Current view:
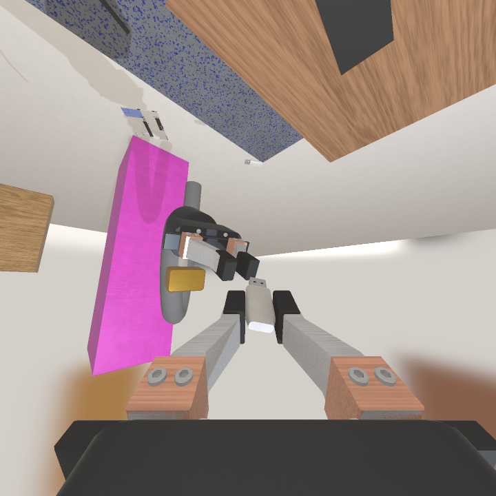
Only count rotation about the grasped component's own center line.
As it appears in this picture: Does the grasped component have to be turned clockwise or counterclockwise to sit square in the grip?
counterclockwise
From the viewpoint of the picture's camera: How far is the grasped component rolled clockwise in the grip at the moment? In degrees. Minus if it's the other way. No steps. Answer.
14
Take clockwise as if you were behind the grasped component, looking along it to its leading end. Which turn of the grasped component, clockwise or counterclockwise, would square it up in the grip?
counterclockwise
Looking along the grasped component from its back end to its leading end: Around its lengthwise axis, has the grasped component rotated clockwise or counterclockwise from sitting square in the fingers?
clockwise
